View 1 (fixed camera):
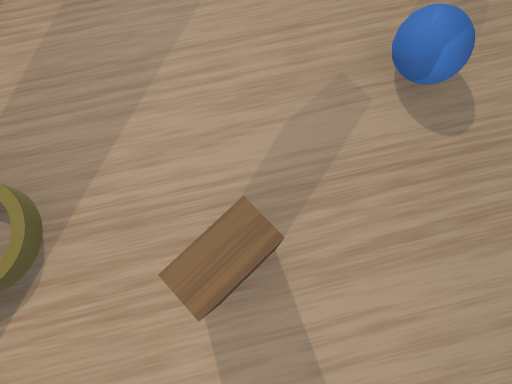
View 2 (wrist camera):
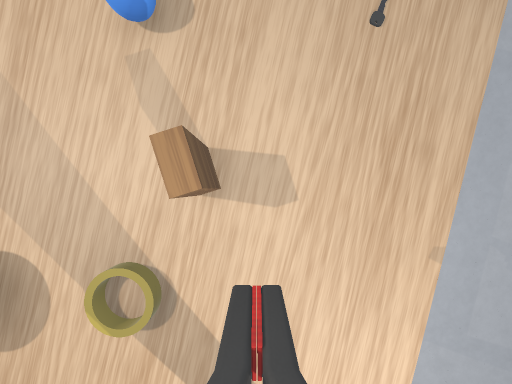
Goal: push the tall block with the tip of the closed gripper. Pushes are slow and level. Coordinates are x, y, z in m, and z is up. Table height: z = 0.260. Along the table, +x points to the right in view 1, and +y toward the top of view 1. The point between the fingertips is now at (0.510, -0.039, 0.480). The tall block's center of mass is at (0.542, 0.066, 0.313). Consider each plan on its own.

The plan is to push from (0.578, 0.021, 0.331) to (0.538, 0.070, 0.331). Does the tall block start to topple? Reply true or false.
true

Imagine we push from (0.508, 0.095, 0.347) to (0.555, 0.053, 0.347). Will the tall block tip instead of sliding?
Yes

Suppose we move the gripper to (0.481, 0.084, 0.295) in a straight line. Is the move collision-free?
Yes.

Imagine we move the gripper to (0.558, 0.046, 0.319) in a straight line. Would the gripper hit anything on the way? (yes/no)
yes

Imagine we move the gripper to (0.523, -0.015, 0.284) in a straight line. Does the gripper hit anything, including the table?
No
